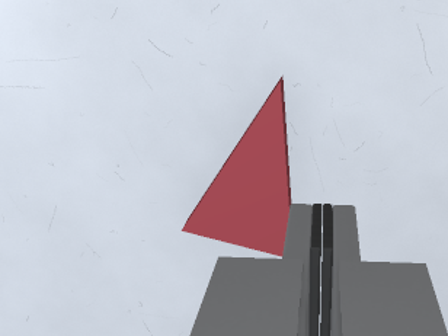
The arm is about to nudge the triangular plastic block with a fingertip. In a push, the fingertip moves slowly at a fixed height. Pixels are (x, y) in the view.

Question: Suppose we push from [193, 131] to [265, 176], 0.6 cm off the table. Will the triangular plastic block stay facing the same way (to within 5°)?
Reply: No.
